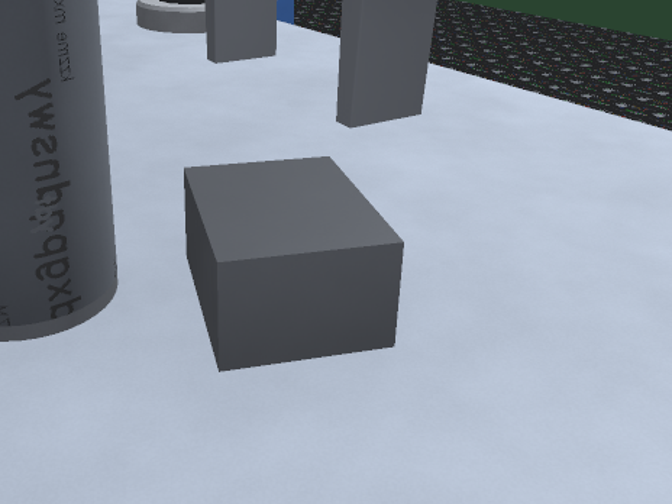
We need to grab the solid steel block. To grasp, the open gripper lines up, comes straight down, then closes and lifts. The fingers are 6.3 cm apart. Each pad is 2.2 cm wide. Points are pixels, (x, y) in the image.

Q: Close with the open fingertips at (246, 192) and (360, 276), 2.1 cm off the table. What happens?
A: A finger hits the solid steel block on the way in.
